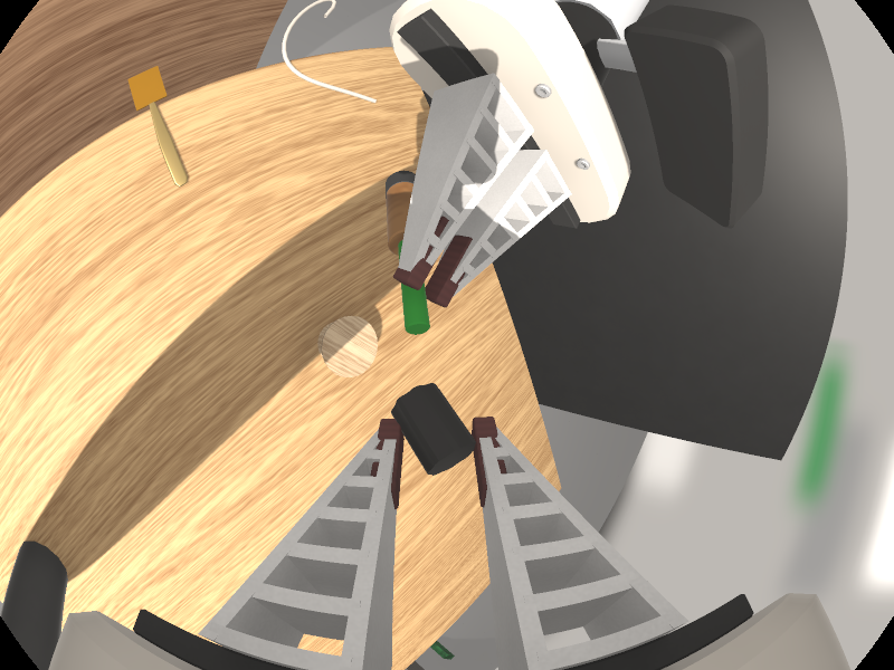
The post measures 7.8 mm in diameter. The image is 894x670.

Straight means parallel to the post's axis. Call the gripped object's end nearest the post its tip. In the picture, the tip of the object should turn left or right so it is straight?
right
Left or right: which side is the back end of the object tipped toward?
Right
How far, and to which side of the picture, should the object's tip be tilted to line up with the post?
23° to the right
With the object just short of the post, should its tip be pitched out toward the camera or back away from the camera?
Out toward the camera
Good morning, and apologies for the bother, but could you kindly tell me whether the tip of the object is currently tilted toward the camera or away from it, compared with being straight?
Away
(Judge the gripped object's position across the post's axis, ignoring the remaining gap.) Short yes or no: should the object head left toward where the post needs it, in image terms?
No
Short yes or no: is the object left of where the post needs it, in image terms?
Yes
